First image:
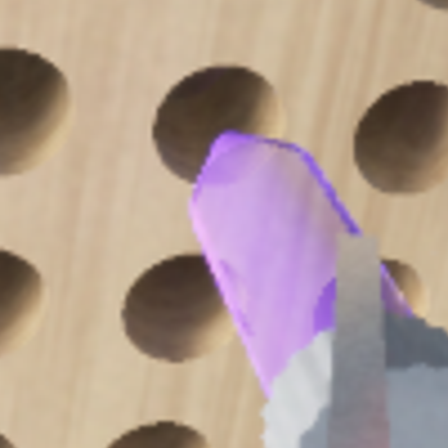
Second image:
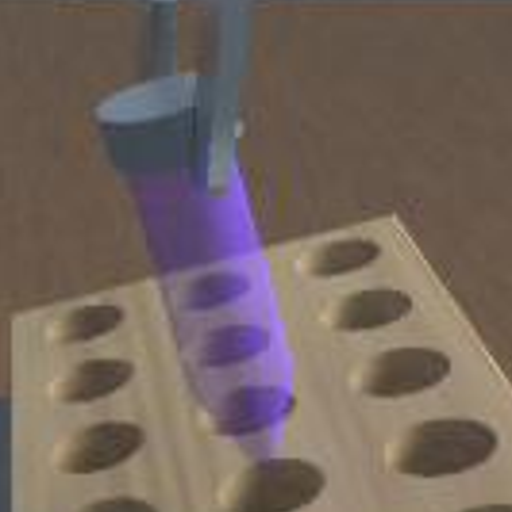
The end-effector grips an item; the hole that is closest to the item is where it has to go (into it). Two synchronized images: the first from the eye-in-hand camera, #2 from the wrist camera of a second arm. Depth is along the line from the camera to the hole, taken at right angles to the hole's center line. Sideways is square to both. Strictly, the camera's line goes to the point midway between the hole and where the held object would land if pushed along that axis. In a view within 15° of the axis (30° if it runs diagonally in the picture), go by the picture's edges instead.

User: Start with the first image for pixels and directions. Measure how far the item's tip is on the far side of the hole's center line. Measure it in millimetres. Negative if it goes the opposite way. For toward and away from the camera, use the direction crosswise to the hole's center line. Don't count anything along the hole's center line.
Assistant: +0.1
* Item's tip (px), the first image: (230, 146)
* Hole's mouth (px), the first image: (219, 126)
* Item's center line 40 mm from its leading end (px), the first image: (306, 289)
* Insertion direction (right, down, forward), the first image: [-0.31, -0.43, 0.85]
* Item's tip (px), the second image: (262, 457)
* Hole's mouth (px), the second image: (271, 487)
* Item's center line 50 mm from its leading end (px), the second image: (195, 217)
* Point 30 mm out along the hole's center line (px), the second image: (231, 348)
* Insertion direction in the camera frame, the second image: [0.30, 0.92, 0.27]
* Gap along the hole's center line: 6.6 mm
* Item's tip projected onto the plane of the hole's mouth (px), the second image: (270, 487)
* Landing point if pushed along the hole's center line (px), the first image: (219, 127)
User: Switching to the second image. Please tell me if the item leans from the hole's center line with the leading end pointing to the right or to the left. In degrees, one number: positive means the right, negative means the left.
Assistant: 0
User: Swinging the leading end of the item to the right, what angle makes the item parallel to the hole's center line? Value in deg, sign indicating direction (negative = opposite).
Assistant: 0
